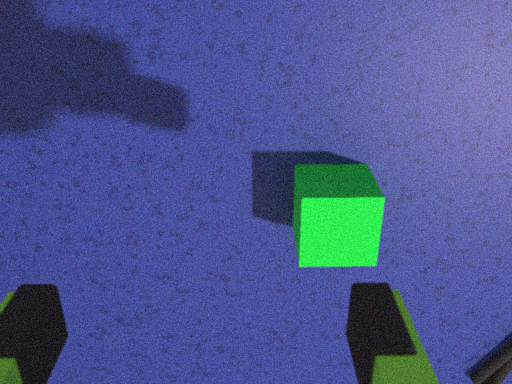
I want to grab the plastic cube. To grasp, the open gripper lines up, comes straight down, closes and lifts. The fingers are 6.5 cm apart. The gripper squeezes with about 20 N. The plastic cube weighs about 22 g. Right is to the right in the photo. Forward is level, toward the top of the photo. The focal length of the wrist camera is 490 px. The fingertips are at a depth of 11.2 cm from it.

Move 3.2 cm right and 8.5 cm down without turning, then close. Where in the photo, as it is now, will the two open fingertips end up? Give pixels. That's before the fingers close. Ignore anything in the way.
[221, 163] and [390, 163]

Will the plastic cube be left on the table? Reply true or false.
true
